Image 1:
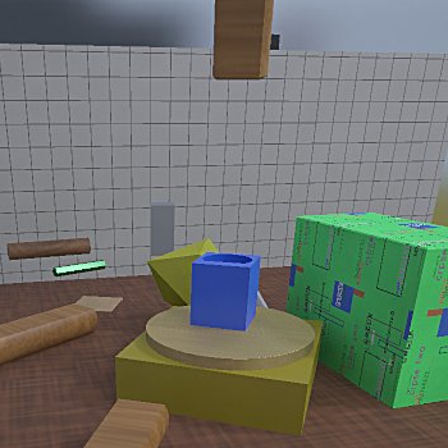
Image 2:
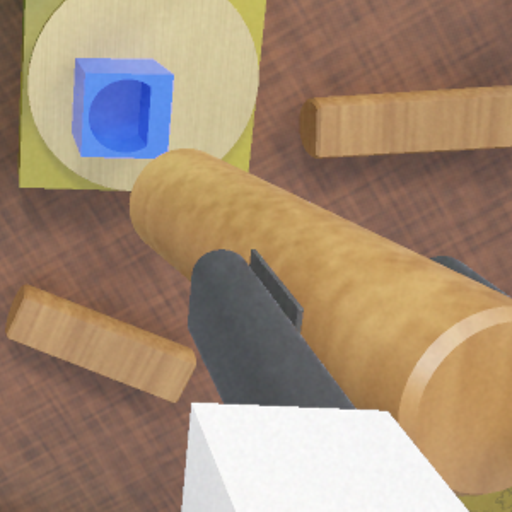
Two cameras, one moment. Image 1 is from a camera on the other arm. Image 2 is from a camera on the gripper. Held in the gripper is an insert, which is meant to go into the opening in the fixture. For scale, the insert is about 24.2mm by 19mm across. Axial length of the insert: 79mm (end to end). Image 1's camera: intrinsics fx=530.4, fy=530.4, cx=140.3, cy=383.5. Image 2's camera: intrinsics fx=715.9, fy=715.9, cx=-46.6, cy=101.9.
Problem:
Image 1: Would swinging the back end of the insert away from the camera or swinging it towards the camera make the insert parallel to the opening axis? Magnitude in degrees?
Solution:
Away, 13.0°

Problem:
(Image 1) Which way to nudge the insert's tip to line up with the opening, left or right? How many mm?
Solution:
Left, 1 mm

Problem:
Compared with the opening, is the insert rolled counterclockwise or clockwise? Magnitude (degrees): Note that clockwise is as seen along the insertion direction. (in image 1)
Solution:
Counterclockwise, 0.3°

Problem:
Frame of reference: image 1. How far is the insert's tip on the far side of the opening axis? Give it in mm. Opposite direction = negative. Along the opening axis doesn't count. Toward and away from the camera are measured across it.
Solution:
2

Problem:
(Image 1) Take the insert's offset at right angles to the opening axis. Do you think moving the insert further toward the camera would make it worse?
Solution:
No
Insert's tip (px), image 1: (239, 77)
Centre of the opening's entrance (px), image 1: (227, 259)
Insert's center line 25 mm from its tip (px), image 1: (243, 9)
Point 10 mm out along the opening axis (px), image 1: (228, 239)
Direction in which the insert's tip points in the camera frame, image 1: [0.05, 0.79, 0.61]
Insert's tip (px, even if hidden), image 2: (178, 199)
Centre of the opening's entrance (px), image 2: (126, 116)
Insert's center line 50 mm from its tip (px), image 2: (328, 297)
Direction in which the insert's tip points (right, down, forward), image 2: [-0.16, -0.17, 0.97]
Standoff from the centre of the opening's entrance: 80 mm
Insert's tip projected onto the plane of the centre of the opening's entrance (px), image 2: (119, 115)
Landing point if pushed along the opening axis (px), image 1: (228, 258)

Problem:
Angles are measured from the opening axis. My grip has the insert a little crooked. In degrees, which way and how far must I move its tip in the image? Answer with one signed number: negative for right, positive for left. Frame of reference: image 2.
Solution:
-12.8°

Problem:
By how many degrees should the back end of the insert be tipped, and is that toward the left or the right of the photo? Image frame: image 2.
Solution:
12.8°, toward the left.
